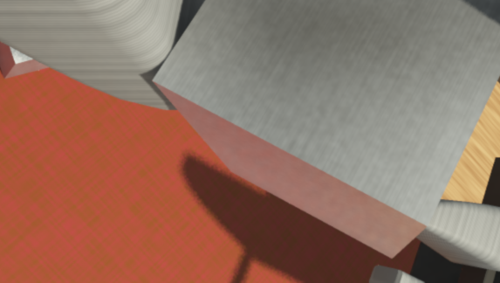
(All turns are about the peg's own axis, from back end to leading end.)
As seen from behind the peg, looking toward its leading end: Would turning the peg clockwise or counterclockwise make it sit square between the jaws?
counterclockwise

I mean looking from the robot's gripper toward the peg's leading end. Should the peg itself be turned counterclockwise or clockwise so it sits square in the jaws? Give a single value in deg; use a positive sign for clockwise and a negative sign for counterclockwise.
-28

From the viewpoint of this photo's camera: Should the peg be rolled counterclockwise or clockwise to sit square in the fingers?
counterclockwise

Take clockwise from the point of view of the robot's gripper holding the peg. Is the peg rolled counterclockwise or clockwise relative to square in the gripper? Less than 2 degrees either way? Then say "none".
clockwise
